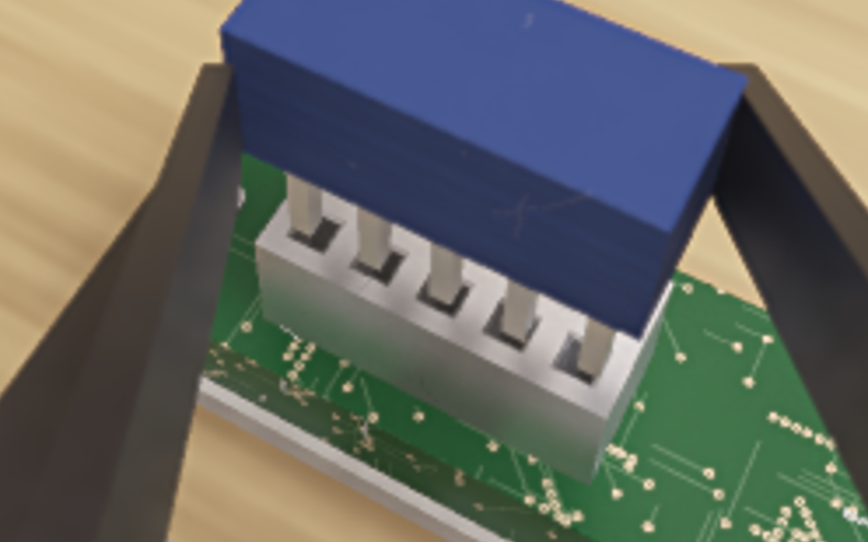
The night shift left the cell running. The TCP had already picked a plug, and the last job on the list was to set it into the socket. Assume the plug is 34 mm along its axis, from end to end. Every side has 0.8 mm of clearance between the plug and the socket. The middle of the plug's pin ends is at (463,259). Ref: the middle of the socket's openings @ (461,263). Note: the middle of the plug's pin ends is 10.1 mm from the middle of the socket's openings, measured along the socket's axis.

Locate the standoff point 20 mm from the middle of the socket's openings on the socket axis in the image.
(470,157)
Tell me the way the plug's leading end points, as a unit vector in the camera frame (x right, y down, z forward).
[0.00, 0.65, 0.76]
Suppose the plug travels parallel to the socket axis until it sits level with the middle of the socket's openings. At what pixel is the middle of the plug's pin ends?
(459,309)
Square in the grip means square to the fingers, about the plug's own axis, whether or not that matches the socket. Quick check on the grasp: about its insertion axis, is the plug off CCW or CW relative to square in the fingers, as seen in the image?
CW
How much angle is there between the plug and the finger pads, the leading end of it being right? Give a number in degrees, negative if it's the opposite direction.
0
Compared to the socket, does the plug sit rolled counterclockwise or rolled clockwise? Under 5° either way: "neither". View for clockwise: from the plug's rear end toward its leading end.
neither
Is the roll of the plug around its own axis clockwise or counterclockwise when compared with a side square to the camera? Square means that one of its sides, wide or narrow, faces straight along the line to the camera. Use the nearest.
clockwise
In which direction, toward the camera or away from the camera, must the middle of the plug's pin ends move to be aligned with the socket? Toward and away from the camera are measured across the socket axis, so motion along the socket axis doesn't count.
away
